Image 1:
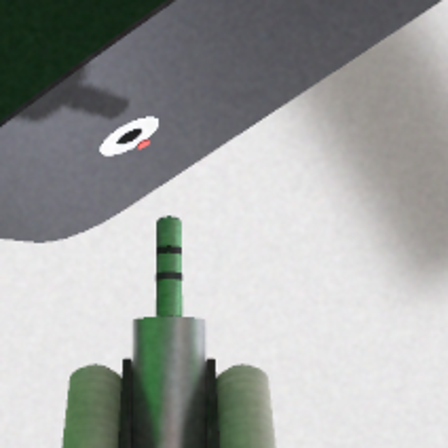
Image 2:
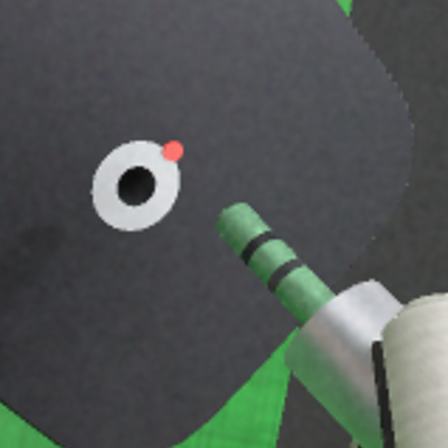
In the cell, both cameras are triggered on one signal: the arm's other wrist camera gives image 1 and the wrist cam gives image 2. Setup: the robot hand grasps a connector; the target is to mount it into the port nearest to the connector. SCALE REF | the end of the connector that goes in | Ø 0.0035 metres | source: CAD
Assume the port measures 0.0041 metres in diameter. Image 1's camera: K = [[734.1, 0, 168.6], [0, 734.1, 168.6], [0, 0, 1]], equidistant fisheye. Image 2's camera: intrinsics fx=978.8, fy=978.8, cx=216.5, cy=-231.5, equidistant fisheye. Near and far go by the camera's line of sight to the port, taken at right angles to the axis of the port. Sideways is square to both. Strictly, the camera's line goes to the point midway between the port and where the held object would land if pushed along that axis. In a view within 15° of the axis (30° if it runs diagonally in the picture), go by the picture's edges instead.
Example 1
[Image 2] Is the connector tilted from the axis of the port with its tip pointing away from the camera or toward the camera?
Toward
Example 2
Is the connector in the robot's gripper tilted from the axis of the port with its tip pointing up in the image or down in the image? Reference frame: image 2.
Up
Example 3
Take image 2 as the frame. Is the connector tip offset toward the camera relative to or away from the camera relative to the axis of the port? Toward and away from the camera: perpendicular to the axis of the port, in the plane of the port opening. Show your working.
Image 2: tip at [228, 214], port at [136, 186]
Image 1: tip at [169, 218], port at [129, 136]
Let g be the gap along the axis, d the offset away from image 2's camera, and s the offset downward in image 2
s ≈ -2.3 mm
In image 2 it looks 7.8 mm out along the axis: 0.51 g + 0.86 d + 0.02 s = 7.8
In image 1 it looks 12.3 mm out along the axis: 0.93 g + 0.16 d - 0.32 s = 12.3
Solving: g = 12.1 mm, d = 1.9 mm
=> Away
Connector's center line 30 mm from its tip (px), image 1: [169, 442]
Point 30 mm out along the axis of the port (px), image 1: [237, 329]
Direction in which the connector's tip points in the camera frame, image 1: [0.00, -0.95, 0.32]
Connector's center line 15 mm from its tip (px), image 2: [342, 334]
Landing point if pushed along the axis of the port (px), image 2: [164, 176]
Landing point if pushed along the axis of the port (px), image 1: [128, 145]
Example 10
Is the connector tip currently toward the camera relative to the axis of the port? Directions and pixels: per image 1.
No
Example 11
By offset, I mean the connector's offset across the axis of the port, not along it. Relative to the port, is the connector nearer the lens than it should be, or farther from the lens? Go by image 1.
Farther
